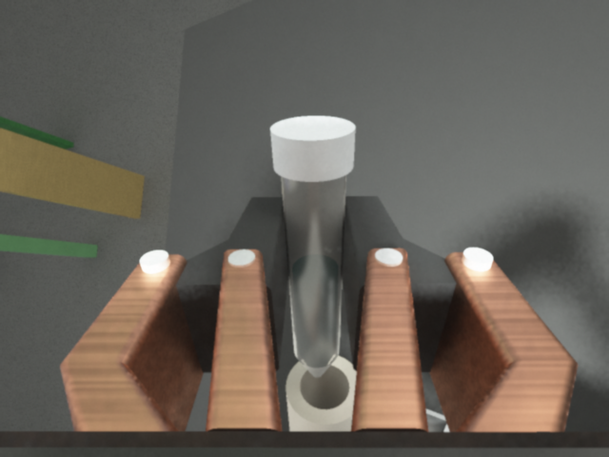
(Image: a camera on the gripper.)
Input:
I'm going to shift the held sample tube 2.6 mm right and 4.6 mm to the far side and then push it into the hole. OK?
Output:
No. That move goes the wrong way. Shift the held sample tube 2.6 mm right and 4.6 mm to the near side. Then guide it straight in.
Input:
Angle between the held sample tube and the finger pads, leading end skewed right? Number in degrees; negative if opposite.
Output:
0.4
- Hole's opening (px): [324, 385]
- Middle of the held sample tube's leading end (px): [317, 372]
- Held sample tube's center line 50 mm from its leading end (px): [315, 260]
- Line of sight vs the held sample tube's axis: 34.4 degrees
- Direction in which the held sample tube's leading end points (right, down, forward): [0.02, 0.83, 0.55]
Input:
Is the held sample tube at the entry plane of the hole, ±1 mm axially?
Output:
Yes
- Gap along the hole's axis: 0.4 mm
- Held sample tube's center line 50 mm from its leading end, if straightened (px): [316, 259]
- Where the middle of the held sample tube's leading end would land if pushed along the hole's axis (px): [317, 373]
